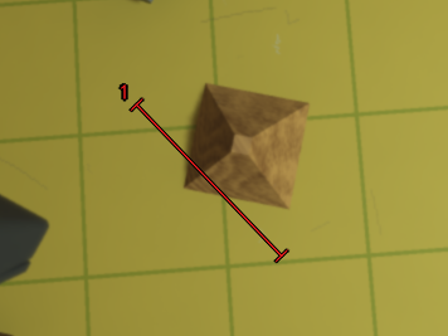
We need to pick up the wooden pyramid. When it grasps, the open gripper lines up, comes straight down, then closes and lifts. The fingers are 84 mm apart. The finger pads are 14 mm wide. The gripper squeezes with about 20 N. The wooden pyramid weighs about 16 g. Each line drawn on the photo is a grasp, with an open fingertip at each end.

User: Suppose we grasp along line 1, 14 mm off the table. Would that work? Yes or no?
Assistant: No
